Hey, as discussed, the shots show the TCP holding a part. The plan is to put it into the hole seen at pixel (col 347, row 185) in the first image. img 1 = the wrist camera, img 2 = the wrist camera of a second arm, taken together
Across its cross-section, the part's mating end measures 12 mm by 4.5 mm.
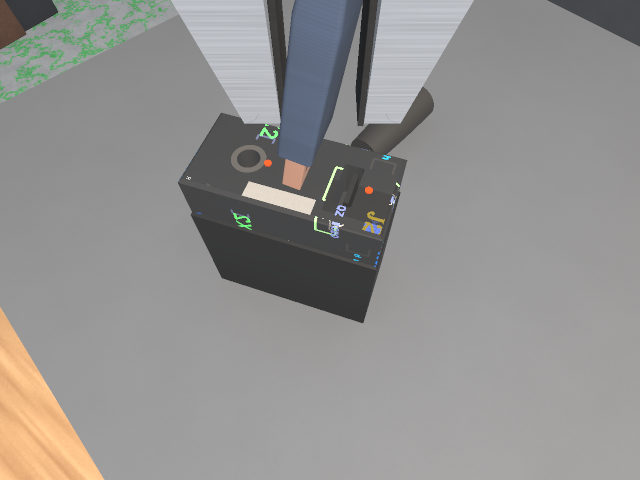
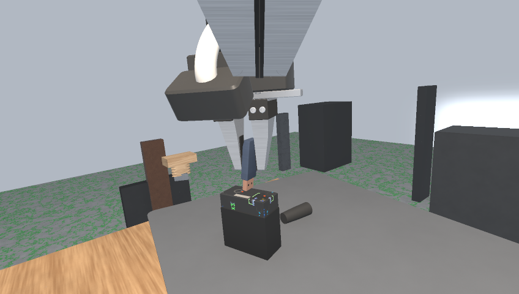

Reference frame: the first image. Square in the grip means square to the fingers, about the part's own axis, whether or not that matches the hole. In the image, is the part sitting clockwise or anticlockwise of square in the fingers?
clockwise

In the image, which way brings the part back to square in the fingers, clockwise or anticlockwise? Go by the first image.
anticlockwise

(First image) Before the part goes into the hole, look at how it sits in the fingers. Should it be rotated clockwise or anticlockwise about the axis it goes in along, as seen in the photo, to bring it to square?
It should be rotated anticlockwise.

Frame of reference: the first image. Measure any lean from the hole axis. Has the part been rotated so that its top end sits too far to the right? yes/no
yes

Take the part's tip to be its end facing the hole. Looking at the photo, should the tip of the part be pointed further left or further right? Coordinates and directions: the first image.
It should be pointed further right.

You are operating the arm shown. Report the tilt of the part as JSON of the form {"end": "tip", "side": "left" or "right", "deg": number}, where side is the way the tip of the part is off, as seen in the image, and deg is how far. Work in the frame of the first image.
{"end": "tip", "side": "left", "deg": 9}

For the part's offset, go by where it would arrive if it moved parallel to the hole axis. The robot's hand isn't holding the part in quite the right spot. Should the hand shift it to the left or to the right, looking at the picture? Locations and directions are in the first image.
It should shift it to the right.

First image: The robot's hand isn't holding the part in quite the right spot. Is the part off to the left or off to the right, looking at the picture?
It's off to the left.

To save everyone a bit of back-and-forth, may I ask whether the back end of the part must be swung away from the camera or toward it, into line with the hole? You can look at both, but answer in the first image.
Away

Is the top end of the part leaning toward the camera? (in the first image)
Yes

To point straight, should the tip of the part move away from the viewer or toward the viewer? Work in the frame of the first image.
toward
